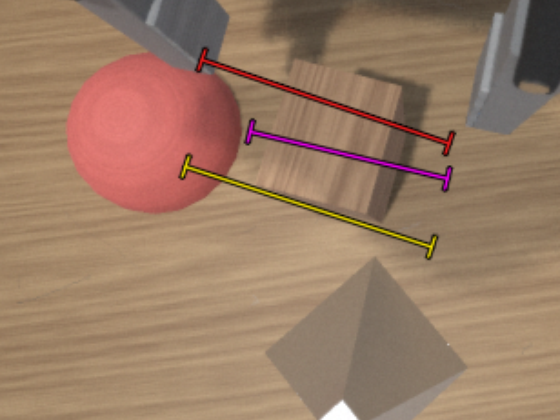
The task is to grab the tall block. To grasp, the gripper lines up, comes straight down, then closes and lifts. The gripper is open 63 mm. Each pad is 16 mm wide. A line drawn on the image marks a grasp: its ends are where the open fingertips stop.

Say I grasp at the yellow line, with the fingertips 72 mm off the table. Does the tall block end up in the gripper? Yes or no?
No
